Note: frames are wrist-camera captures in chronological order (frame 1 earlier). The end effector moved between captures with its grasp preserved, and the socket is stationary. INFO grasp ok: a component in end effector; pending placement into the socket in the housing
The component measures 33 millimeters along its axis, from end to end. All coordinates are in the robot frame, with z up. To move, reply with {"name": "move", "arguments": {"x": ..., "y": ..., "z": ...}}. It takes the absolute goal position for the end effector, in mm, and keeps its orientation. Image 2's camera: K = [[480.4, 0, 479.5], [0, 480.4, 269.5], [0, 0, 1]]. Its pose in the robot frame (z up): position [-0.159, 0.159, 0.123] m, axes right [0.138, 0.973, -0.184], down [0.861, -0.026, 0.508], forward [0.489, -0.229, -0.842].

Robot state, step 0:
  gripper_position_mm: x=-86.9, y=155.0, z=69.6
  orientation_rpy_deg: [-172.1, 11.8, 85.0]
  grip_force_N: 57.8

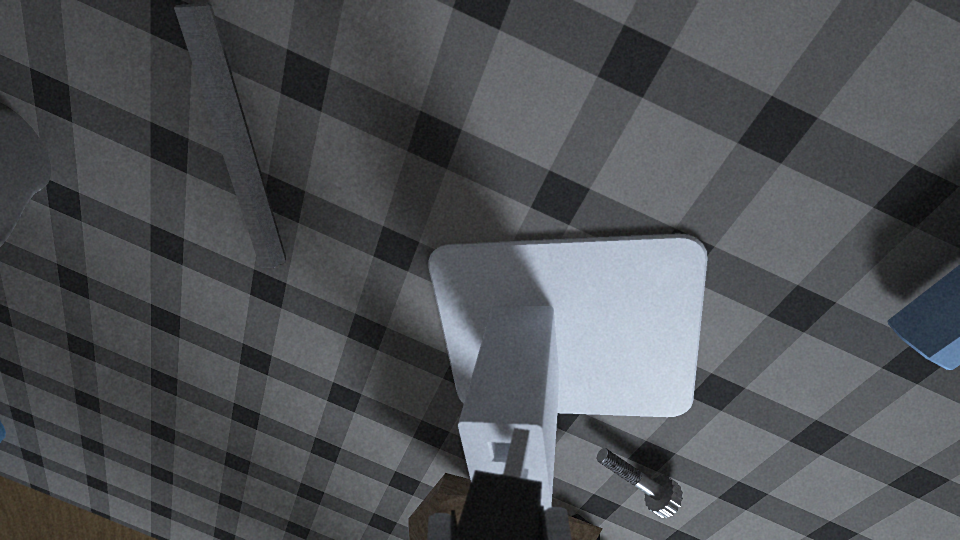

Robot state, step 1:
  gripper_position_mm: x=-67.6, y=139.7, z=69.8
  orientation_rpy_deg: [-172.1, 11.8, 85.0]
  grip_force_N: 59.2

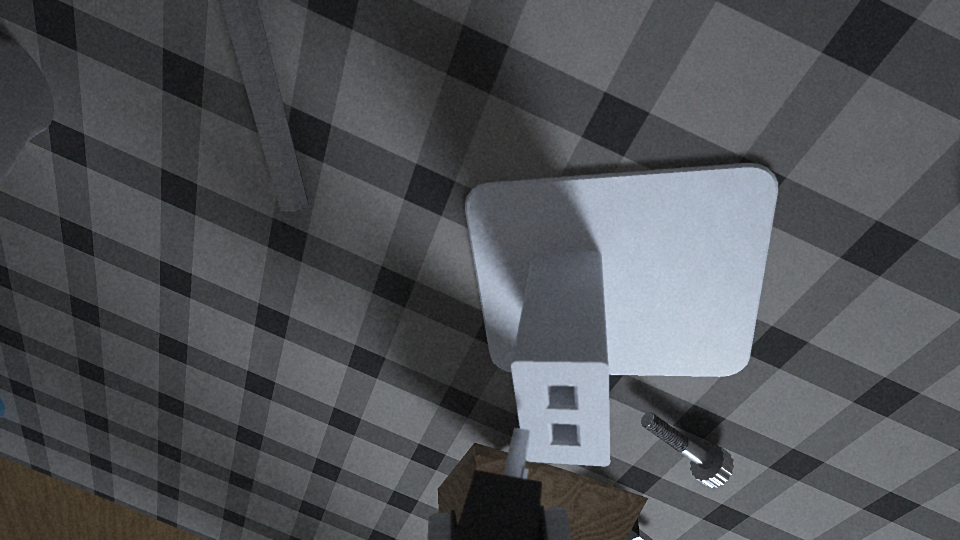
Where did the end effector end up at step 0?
x=-86.9, y=155.0, z=69.6

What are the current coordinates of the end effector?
x=-67.6, y=139.7, z=69.8

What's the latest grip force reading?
59.2 N
